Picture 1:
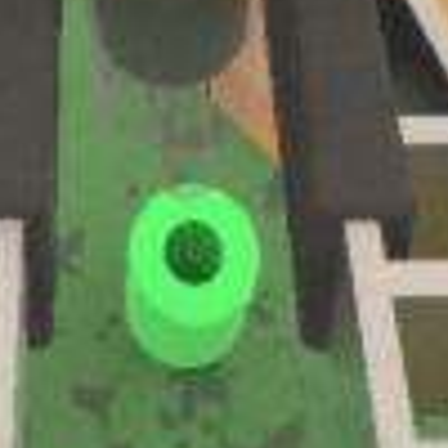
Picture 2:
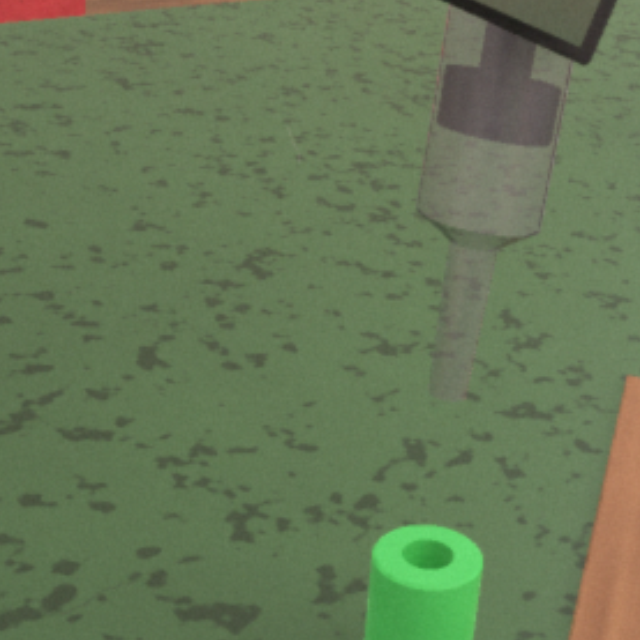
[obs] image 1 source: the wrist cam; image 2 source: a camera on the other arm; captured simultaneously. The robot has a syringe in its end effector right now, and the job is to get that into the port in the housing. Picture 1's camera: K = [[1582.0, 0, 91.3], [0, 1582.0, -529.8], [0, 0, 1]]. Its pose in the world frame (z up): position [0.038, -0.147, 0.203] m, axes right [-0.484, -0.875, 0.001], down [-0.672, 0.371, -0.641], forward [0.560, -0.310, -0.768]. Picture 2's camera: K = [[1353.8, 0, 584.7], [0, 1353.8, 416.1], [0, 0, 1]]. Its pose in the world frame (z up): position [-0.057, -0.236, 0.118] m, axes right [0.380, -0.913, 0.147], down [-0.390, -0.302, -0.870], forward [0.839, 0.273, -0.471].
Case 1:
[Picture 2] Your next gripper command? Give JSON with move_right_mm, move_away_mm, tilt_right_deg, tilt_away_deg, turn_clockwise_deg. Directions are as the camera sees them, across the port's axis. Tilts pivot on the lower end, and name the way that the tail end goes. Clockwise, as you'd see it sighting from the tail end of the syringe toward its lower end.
{"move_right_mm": -0.1, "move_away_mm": -2.0, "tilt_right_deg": -4, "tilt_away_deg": -9, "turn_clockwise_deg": 0}
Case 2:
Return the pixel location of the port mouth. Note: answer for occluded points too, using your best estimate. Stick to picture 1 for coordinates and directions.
(193, 252)
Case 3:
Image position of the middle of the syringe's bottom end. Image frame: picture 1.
(188, 179)
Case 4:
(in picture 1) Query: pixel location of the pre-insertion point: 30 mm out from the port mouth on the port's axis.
(210, 166)
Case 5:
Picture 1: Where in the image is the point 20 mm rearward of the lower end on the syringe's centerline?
(178, 78)
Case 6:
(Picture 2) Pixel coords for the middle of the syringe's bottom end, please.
(446, 394)
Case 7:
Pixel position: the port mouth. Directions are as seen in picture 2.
(428, 554)
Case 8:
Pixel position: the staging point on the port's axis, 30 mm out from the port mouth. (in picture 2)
(452, 338)
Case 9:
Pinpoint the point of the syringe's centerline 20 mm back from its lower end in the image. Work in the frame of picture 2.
(476, 231)
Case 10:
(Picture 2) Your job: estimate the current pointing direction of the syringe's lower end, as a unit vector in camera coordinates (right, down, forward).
[-0.20, 0.92, 0.33]
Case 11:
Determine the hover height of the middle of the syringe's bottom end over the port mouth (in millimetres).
21.6
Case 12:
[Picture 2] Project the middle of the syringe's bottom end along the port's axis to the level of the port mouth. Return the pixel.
(429, 545)
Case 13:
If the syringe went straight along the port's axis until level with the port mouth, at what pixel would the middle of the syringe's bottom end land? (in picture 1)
(178, 239)
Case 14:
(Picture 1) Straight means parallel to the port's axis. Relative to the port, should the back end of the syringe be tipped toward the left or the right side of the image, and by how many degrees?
Toward the right side, 5 degrees
